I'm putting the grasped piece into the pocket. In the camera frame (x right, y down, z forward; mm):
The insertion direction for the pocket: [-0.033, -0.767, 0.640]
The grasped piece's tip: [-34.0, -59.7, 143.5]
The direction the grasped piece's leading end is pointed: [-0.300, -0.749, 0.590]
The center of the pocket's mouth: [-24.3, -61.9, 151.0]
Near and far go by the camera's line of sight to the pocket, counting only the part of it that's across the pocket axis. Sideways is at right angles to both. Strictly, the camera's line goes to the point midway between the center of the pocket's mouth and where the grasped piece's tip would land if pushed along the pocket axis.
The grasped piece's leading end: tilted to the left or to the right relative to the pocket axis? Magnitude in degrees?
15° left

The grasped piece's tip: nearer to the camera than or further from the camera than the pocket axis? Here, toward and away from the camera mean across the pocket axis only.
Nearer

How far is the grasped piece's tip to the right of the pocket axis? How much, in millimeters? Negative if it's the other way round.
-10.8
